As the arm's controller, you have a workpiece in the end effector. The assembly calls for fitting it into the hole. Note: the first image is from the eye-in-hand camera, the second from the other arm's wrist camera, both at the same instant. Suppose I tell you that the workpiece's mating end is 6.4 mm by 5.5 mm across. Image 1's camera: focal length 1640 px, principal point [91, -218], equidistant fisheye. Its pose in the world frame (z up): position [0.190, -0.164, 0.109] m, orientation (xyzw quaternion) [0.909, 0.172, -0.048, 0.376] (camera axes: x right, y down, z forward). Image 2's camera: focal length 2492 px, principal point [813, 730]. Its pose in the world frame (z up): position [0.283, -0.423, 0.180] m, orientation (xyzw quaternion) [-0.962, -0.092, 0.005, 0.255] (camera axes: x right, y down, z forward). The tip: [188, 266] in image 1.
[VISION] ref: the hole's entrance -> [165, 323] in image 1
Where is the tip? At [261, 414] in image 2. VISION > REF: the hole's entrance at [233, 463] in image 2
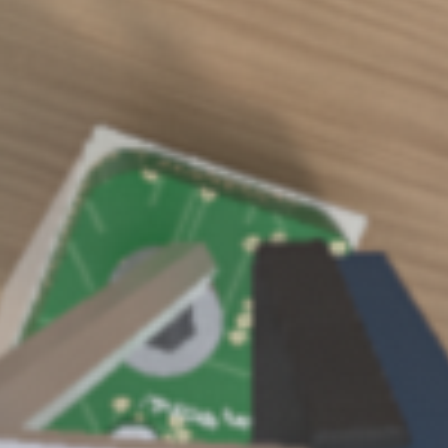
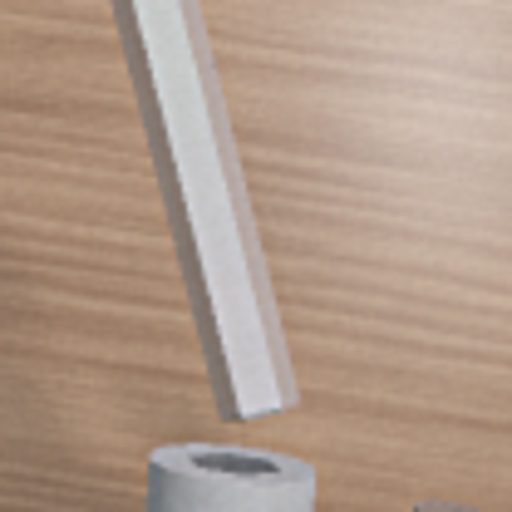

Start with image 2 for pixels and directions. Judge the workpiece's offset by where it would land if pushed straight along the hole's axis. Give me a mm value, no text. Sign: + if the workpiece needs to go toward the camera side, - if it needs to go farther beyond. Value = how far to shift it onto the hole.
8
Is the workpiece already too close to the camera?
No
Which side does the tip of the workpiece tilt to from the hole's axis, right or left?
Right
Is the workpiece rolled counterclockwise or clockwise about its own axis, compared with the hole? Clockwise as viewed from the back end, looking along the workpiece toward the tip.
Counterclockwise
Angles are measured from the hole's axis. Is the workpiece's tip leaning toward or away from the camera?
It's leaning toward the camera.
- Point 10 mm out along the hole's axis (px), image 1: [173, 357]
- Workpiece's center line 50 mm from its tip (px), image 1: [37, 379]
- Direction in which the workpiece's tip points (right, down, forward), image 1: [0.29, 0.10, 0.95]
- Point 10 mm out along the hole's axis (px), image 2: [244, 333]
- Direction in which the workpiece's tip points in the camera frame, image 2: [0.20, 0.95, 0.25]
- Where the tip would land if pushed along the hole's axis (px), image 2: [258, 444]
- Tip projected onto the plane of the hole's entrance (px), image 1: [186, 259]
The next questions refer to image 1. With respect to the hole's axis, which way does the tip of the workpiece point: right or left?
Right
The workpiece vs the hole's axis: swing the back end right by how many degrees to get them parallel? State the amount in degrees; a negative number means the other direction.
16.3
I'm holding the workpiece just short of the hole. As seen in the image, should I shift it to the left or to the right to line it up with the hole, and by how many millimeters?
To the left, 4 mm
